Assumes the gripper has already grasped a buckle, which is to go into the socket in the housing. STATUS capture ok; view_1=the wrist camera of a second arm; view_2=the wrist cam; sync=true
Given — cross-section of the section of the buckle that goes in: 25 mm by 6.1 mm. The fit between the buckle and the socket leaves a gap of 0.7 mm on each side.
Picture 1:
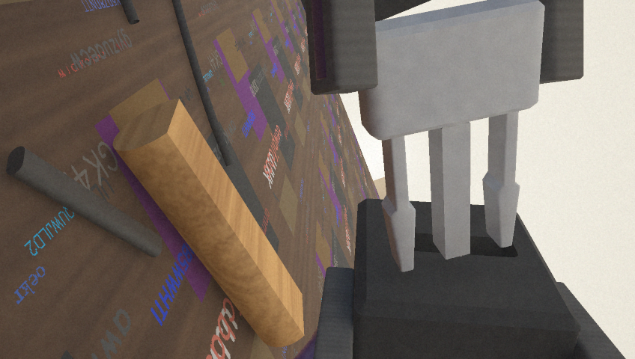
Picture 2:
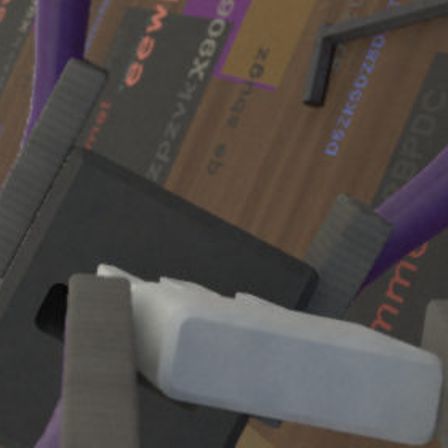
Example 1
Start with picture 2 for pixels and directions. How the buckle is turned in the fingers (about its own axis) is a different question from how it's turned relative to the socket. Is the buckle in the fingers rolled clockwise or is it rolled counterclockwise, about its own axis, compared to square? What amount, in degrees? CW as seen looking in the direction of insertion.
9° clockwise

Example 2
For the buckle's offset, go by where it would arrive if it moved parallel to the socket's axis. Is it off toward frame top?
Yes

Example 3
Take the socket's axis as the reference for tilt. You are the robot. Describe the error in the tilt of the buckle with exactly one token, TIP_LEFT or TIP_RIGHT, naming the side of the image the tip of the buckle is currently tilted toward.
TIP_LEFT

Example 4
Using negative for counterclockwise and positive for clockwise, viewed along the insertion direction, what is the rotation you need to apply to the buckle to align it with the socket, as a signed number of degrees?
+16°

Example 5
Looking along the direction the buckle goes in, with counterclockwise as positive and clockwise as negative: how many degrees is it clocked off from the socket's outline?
16°

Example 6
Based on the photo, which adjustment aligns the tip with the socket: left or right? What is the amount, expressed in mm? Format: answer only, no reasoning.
6 mm left

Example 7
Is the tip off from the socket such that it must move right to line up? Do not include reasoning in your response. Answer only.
No
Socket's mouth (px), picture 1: [452, 244]
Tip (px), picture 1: [451, 249]
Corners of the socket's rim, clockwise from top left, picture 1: [390, 231], [510, 238], [519, 257], [392, 249]
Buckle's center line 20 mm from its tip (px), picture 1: [449, 159]
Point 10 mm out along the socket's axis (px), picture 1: [459, 203]
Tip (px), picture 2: [172, 301]
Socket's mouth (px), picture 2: [124, 346]
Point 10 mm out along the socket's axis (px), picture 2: [130, 360]
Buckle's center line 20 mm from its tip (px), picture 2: [220, 328]
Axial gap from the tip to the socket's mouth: 5 mm
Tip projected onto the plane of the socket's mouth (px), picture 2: [168, 296]
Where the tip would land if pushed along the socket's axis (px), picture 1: [448, 268]

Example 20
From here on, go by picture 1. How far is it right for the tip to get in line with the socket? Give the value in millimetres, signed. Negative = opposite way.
0
